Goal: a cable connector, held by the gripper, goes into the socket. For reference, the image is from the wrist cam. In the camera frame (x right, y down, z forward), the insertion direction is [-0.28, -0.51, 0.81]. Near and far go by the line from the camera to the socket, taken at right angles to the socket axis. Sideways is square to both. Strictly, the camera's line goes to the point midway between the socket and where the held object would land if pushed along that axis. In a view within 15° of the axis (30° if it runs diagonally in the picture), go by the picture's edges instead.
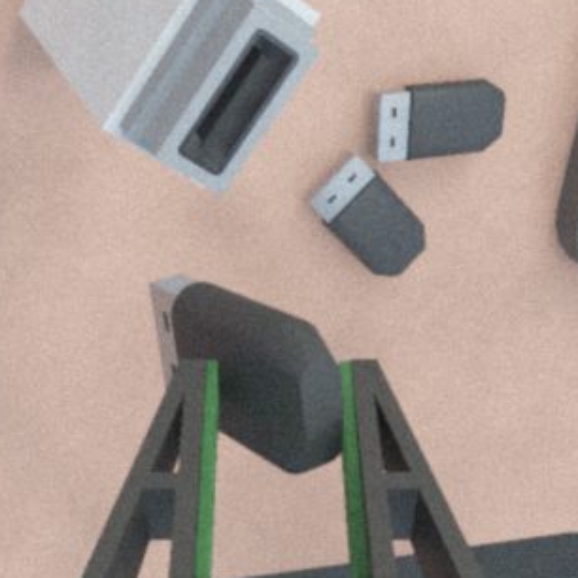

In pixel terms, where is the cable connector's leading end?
(173, 335)
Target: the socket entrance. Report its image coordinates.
(238, 104)
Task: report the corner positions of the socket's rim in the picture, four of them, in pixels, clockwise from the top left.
(260, 33), (294, 57), (217, 170), (182, 150)
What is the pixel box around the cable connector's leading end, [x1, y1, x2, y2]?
[147, 272, 197, 397]
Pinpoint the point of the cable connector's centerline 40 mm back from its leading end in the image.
(315, 407)
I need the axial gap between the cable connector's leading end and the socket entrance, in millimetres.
4 mm
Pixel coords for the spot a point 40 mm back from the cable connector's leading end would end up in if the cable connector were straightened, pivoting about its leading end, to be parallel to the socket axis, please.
(234, 485)
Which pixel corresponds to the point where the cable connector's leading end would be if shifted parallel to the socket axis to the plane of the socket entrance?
(168, 322)
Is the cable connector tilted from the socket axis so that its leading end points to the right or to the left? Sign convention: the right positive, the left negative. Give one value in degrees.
-21
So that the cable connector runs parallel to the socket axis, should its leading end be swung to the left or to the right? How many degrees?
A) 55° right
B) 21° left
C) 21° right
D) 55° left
C
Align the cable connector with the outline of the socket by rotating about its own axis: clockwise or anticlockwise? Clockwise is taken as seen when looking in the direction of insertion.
clockwise
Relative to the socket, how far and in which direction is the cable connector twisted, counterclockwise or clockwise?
It's twisted 38° counterclockwise.
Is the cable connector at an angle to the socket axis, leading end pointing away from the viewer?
yes
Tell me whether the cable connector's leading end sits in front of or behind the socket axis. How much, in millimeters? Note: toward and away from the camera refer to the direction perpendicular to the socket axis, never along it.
behind, 28 mm
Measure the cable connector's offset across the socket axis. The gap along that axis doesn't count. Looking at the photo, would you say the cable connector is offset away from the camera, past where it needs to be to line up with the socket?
Yes
